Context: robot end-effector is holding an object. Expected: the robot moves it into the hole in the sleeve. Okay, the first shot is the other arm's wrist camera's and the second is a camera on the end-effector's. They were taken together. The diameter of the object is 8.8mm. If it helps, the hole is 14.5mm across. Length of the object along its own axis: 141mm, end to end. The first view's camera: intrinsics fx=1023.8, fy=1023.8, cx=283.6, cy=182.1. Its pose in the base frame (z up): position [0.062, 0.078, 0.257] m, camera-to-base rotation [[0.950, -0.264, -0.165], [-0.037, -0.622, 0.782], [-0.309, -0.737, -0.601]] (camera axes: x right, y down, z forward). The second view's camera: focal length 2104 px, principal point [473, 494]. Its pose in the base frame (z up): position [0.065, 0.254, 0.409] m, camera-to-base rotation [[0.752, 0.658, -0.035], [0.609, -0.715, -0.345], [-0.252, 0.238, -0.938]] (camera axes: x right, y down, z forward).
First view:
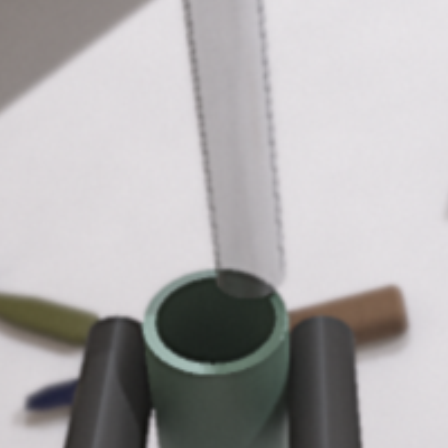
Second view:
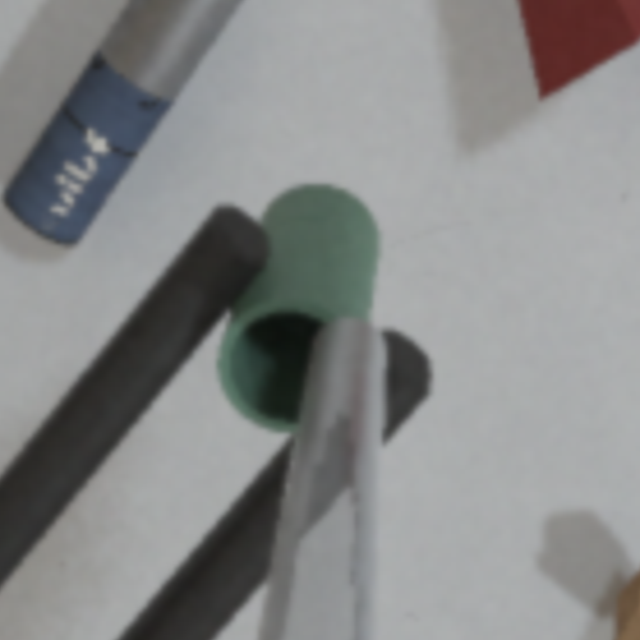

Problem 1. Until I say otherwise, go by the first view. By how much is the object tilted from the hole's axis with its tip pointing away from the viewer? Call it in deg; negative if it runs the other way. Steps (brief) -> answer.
Tip at [251, 276]
30 mm back along its center line: [228, 53]
If it were straight, that would be at [246, 71]
The difference has a component of 21.6 px away from the viewer
At about 4.92 px/mm, that's 21.6 / 4.92 = 4.4 mm
Its tail end leans asin(4.4 / 30) = 8° that way, so its tip points toward the viewer
So: -8
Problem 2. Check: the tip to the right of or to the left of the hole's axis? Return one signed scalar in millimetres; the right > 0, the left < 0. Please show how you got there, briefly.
Tip at [251, 276], hole at [215, 318]
Gap along the axis ≈ 0.8 mm
Pushed straight in, it lands at [251, 281]
Its miss has a component of 37.7 px to the right
Scale that way ≈ 8.19 px/mm
Offset = 37.7 / 8.19 = 4.6 mm
So: +4.6
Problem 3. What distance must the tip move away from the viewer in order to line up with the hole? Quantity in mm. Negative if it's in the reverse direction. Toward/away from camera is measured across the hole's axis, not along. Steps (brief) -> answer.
The first view: tip at [251, 276], hole at [215, 318]
The second view: tip at [349, 352], hole at [289, 367]
Let g be the gap along the axis, d the offset away from the first view's camera, and s the offset to the right in the first view
s ≈ 4.6 mm
In the first view it looks 4.8 mm out along the axis: 0.7 g + 0.72 d - 0.02 s = 4.8
In the second view it looks -3.3 mm out along the axis: 0.38 g - 0.86 d + 0.34 s = -3.3
Solving: g = 0.8 mm, d = 6.0 mm
So: -6.0
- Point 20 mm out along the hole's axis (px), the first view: [208, 188]
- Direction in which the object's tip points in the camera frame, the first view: [0.07, 0.86, 0.50]
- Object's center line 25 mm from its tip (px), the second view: [343, 403]
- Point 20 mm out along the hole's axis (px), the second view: [274, 434]
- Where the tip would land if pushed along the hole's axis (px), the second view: [349, 350]
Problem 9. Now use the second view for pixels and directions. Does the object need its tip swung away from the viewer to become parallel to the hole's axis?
No
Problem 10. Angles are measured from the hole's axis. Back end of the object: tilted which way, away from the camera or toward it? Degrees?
Toward the camera, 9°
